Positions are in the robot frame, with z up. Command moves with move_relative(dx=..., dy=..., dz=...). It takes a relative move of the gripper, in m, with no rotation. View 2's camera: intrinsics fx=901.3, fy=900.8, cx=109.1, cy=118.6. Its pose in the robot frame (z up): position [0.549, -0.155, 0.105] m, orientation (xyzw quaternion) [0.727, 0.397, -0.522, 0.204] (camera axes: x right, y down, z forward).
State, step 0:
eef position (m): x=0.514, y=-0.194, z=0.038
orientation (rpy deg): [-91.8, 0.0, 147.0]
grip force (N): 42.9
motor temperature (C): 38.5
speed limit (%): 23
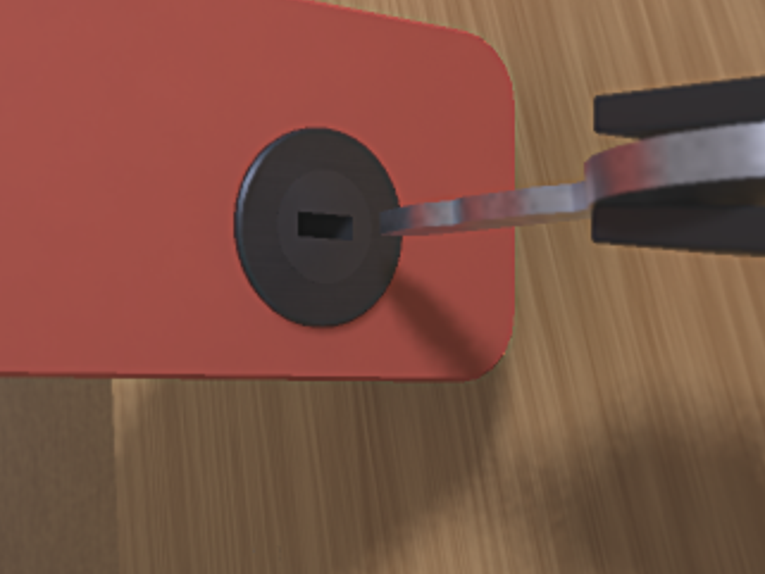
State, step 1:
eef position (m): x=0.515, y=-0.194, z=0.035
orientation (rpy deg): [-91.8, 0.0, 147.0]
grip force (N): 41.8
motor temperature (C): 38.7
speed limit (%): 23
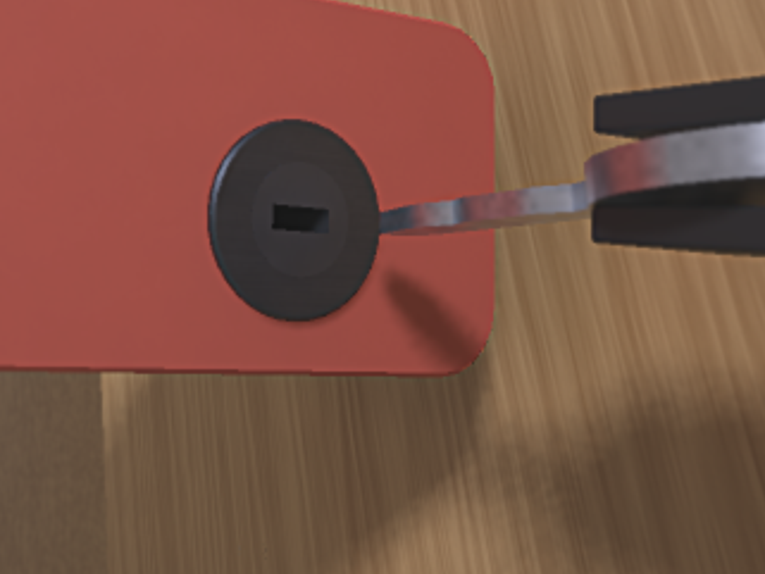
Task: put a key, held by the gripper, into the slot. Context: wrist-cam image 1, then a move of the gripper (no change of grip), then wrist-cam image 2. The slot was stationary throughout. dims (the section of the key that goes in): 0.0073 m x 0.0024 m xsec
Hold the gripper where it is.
move_relative(dx=0.000, dy=0.000, dz=0.000)
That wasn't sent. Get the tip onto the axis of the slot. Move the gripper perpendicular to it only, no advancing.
move_relative(dx=0.000, dy=0.000, dz=0.007)
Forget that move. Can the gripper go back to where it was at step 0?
move_relative(dx=-0.001, dy=0.000, dz=0.003)
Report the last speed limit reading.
23%
